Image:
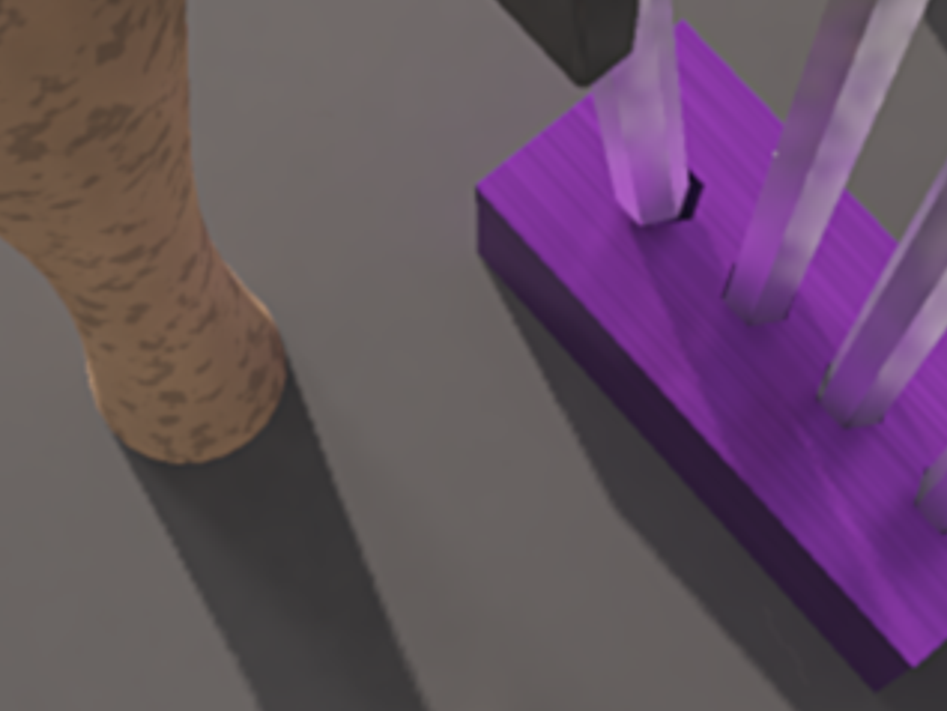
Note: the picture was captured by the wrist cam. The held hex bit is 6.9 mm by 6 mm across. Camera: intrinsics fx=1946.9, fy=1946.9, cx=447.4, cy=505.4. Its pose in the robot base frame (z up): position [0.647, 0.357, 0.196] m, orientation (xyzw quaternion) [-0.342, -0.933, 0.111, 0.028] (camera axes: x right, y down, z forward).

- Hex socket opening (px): (667, 191)
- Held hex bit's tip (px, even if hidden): (652, 192)
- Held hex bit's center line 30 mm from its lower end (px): (636, 91)
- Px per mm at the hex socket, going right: 10.4
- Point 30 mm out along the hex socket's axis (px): (698, 50)
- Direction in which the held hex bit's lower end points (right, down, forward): [0.15, 0.12, 0.98]
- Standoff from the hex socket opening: 1.6 mm
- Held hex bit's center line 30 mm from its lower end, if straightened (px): (681, 50)
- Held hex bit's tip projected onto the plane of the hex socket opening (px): (651, 199)
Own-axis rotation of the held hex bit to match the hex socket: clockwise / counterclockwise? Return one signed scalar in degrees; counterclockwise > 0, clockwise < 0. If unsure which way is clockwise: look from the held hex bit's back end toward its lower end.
0
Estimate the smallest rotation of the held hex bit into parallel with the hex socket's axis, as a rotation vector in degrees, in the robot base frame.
[0, -10, 0]
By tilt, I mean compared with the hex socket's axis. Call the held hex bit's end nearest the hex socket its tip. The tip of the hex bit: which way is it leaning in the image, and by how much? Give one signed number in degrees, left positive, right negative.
-6°
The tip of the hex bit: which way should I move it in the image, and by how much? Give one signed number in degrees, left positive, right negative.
6°
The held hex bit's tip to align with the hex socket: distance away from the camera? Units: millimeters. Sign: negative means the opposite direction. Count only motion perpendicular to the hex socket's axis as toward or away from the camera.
+1.1
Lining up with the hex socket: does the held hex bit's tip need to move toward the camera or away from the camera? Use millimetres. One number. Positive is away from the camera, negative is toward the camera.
+1.1
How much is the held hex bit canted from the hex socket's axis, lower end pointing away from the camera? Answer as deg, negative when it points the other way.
+8
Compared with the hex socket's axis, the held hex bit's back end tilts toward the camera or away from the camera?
Toward
